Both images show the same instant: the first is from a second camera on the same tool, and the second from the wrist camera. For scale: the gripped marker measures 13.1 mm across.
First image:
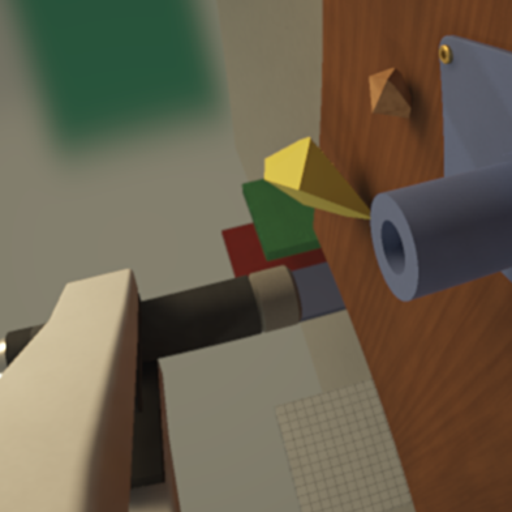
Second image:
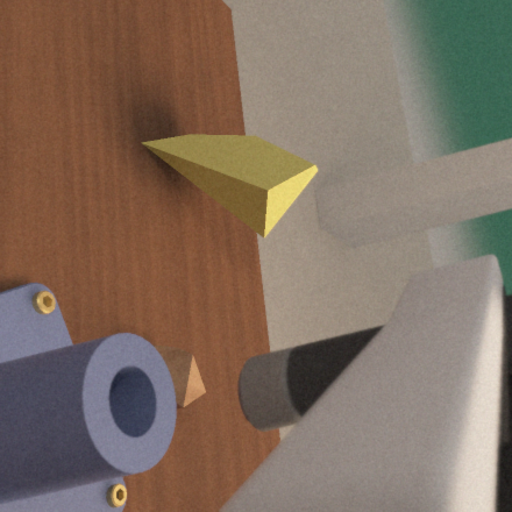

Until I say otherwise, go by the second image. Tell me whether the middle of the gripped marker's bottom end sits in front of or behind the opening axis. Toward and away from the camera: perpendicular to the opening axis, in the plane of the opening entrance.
In front
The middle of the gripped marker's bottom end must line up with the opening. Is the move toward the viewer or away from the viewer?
Away
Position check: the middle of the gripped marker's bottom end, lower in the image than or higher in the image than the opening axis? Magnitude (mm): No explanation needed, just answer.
4 mm lower
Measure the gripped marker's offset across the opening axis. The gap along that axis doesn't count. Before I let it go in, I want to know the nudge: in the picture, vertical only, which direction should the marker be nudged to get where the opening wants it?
Up
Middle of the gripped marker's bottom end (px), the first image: (294, 293)
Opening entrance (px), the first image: (392, 247)
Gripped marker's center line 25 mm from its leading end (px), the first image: (182, 322)
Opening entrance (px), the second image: (134, 401)
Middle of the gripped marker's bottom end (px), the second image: (254, 394)
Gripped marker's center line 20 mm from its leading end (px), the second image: (363, 369)
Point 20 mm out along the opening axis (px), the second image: (231, 377)
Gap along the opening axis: 28 mm
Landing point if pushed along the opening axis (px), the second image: (106, 429)
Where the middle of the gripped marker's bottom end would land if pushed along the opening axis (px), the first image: (409, 261)
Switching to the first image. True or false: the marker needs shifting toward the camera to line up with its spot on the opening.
False
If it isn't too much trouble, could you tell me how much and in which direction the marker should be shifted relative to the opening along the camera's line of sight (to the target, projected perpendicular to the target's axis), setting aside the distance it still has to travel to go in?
8 mm away from the camera
